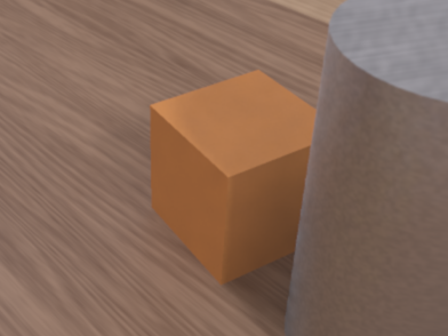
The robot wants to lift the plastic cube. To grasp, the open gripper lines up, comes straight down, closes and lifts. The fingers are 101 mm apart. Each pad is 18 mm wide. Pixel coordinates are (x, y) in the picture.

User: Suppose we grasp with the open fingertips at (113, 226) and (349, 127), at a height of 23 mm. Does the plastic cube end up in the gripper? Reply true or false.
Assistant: true
